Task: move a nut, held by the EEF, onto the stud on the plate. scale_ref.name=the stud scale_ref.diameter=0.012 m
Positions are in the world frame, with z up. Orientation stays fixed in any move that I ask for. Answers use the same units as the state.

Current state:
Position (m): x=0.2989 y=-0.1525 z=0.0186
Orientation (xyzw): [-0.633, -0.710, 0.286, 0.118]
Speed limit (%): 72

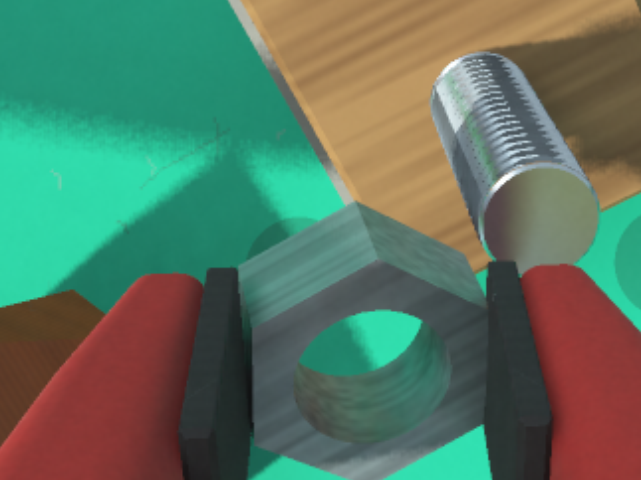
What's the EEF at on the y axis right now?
-0.1525

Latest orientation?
[-0.633, -0.710, 0.286, 0.118]
